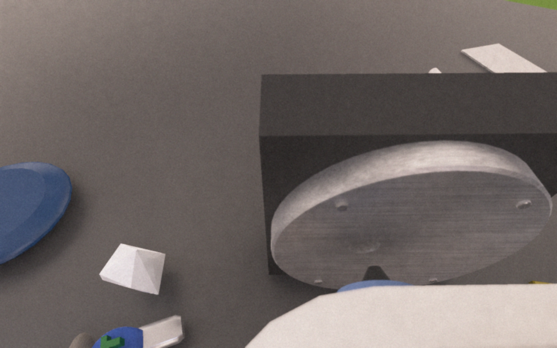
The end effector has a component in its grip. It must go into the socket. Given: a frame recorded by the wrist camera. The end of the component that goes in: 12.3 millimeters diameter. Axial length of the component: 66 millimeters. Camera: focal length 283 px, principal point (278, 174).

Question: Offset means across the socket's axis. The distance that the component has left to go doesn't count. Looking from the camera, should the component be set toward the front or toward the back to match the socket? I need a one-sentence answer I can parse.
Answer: It should be set toward the back.

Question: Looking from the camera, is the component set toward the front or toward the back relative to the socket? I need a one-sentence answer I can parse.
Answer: It is set toward the front.

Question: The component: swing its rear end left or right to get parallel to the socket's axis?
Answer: Right

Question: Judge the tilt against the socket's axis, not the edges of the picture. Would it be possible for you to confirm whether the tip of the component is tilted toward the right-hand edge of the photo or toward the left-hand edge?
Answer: It is tilted toward the right-hand edge.

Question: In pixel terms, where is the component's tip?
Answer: (374, 268)

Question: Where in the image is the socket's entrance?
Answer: (364, 246)

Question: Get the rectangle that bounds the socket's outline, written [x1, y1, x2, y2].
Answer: [348, 239, 380, 253]

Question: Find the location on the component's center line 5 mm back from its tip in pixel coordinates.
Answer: (376, 281)

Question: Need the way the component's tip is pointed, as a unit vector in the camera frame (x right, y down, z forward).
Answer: [0.08, -0.75, 0.65]

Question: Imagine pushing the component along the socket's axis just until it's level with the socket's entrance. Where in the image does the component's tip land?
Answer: (367, 241)

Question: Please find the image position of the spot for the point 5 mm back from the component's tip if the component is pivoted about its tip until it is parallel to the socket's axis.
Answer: (377, 281)
